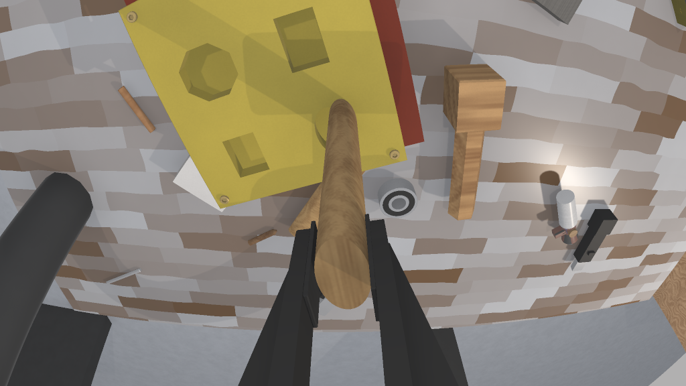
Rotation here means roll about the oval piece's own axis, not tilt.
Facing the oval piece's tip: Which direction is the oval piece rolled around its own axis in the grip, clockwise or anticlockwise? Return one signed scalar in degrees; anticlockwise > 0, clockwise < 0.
0.0
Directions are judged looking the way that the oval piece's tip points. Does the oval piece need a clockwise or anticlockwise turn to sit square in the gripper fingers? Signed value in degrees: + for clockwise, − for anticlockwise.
0.0
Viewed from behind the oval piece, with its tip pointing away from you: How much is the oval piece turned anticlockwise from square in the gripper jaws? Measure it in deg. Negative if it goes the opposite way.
0.0
